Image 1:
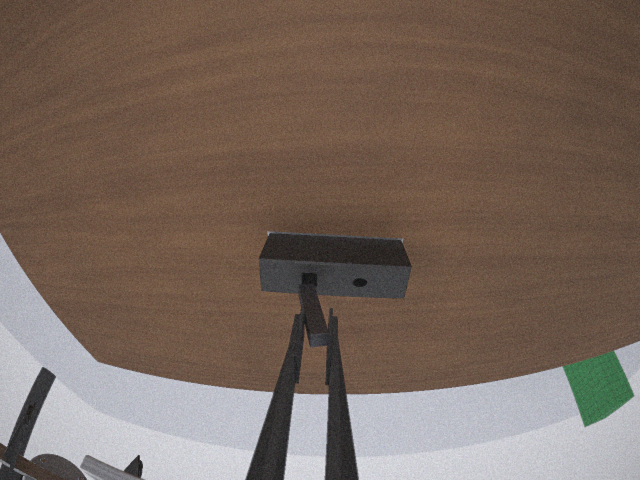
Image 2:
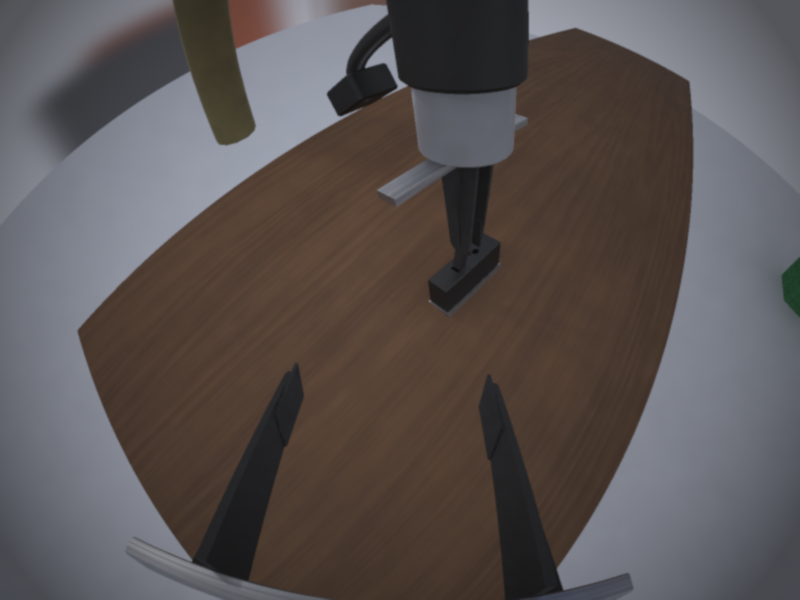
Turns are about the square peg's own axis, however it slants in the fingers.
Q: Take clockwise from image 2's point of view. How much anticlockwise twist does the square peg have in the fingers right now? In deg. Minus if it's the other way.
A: 0
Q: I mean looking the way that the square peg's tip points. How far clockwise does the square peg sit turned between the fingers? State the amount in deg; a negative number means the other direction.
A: 0
